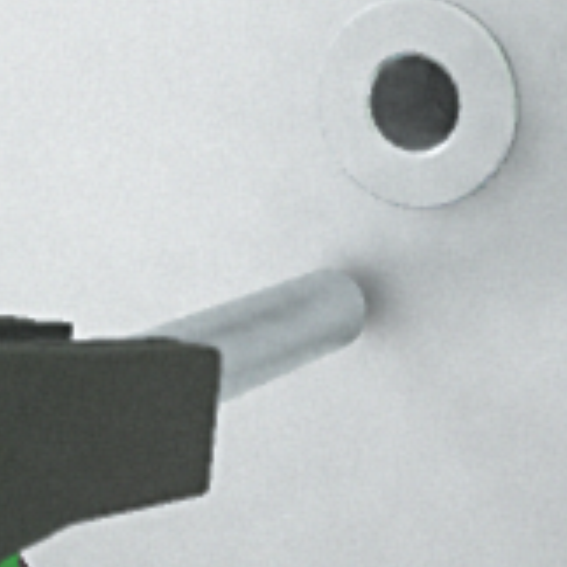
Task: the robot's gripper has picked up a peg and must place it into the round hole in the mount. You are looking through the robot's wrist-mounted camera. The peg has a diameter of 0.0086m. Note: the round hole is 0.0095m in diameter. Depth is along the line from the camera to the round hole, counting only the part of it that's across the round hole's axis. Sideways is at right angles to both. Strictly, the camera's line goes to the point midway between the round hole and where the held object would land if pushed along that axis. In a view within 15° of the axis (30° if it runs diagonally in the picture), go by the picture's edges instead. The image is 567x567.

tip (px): (330, 308)
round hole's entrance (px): (411, 105)
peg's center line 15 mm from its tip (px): (248, 341)
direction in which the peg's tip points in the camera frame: [0.49, -0.21, 0.85]
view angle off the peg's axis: 34°
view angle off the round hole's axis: 24°
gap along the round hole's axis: 1.4 mm
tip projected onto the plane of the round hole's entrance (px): (336, 304)
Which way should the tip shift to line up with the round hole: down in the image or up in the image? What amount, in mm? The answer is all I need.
up, 13.6 mm
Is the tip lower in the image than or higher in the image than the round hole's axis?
lower
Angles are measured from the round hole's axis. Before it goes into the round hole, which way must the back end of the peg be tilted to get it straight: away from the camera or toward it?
The back end must be tilted 2° toward the camera.
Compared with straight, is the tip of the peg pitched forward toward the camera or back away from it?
The tip is pitched forward toward the camera.
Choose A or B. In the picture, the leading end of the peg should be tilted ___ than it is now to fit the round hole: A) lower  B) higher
B
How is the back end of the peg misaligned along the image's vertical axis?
Tilted up
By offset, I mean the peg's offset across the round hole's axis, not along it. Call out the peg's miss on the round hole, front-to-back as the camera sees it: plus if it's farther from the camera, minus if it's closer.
+18.8 mm
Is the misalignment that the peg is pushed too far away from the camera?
Yes
